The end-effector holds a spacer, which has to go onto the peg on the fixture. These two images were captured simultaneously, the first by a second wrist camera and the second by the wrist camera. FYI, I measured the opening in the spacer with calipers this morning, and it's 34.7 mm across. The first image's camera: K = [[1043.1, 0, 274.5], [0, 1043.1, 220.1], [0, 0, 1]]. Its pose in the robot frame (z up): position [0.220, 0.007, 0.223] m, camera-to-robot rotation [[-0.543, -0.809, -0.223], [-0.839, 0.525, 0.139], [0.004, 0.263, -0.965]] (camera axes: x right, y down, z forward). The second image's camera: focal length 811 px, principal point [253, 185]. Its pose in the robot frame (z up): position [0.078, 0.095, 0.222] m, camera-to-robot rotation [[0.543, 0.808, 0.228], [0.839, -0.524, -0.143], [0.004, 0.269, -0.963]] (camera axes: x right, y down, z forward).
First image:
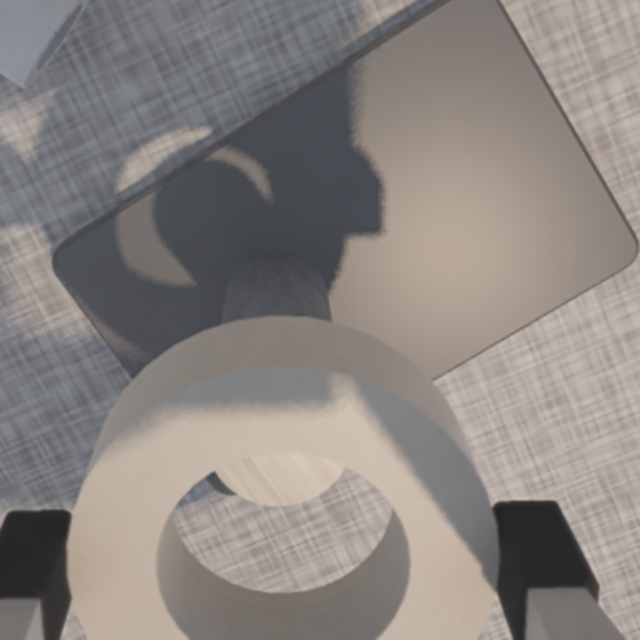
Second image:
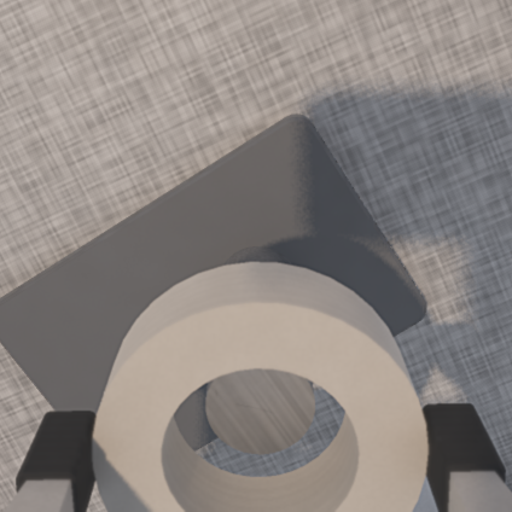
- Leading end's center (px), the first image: [281, 494]
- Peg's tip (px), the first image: [279, 442]
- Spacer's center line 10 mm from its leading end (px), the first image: [282, 530]
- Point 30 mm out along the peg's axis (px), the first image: [280, 549]
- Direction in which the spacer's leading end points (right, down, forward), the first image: [-0.01, -0.27, 0.96]
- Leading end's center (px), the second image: [259, 401]
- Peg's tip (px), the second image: [260, 406]
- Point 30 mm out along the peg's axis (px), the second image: [262, 499]
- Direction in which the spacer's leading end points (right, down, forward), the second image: [0.00, -0.27, 0.96]
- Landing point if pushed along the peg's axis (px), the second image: [258, 383]
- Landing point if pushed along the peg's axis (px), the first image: [281, 472]

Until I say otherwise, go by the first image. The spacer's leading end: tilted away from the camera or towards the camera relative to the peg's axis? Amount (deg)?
0°

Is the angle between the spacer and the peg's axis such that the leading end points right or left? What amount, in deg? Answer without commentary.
0°

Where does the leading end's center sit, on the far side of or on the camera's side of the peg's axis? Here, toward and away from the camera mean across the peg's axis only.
Far side

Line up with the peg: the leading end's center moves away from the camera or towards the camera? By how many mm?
Towards, 5.3 mm

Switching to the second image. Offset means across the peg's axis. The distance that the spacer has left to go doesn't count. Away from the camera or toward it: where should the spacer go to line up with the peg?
Away from it
